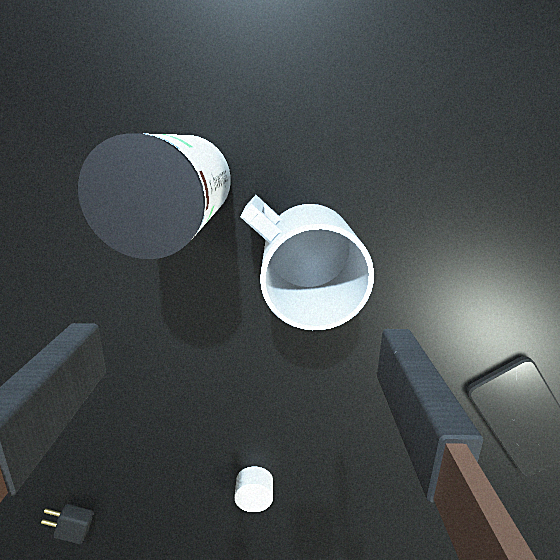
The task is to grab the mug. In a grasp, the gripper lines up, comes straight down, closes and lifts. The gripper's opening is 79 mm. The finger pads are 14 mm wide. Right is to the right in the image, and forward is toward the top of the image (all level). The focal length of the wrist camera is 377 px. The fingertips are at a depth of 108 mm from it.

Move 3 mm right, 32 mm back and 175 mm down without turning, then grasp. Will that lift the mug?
Yes

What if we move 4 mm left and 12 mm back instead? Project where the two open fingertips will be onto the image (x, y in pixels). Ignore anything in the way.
(97, 385) and (363, 389)

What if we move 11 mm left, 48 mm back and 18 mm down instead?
(115, 435) and (326, 438)
